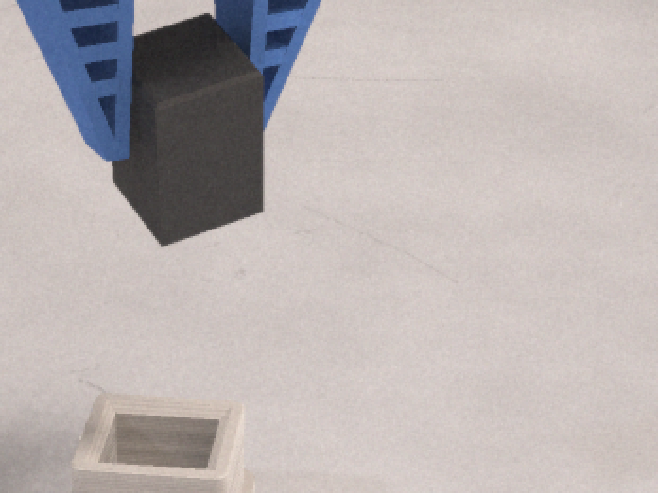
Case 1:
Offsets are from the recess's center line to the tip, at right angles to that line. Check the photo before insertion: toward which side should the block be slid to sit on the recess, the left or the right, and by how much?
The left, 5.1 mm

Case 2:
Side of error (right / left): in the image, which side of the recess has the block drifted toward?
Right

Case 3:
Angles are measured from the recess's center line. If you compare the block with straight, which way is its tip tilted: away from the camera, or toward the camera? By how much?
Away from the camera, 16 degrees

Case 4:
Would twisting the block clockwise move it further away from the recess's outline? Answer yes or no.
No

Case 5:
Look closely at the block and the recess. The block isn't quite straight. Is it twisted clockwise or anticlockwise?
anticlockwise

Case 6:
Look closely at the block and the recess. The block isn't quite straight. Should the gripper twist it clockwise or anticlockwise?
clockwise
